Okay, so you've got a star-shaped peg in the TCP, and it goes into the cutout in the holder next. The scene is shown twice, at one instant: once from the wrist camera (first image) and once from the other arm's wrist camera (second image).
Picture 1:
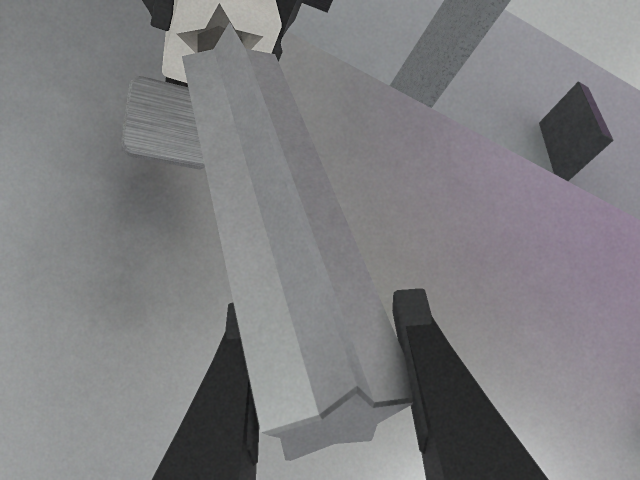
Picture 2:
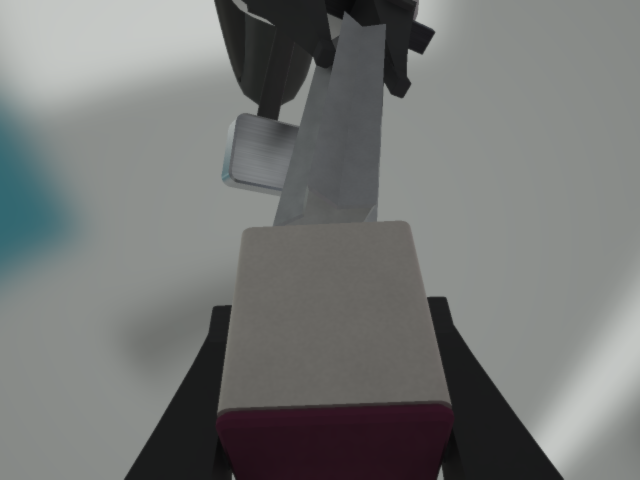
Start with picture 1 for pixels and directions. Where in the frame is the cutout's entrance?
x=220, y=48

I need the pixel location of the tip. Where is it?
x=229, y=67

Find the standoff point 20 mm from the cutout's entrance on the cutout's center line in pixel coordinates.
x=222, y=77

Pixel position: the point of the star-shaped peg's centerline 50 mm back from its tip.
x=262, y=174

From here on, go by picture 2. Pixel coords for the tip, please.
x=328, y=230

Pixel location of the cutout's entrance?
x=327, y=279

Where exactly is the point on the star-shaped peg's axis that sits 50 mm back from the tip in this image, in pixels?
x=344, y=127

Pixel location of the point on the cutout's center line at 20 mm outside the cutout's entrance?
x=325, y=220

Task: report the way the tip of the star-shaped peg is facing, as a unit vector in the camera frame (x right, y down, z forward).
[-0.12, 0.69, -0.71]

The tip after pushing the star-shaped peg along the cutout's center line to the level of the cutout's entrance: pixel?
x=331, y=293

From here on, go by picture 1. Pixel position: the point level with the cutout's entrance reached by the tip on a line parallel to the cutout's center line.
x=226, y=37

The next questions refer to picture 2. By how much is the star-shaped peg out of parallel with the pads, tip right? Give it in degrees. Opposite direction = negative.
-13

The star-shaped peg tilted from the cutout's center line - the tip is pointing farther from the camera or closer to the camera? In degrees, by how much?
0 degrees

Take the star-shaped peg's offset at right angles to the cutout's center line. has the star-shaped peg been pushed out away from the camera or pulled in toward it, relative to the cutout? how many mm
pushed out away from the camera, 4.5 mm

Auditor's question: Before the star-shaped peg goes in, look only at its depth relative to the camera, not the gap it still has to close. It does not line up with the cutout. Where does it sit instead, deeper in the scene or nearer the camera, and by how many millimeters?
Deeper in the scene, 4.5 mm

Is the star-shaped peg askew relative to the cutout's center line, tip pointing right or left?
Left

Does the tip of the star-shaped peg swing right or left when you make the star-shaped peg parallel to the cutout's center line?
Right

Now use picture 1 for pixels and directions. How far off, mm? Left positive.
-2.3 mm

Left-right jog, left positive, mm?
2.3 mm

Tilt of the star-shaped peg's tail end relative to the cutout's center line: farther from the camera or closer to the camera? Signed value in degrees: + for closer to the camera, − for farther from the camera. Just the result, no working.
-3

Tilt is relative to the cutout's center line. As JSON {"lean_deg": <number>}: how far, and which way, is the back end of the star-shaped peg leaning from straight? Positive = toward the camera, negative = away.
{"lean_deg": -3}

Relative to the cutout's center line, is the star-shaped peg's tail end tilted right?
Yes

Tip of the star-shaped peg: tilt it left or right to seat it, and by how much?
Right by 7°
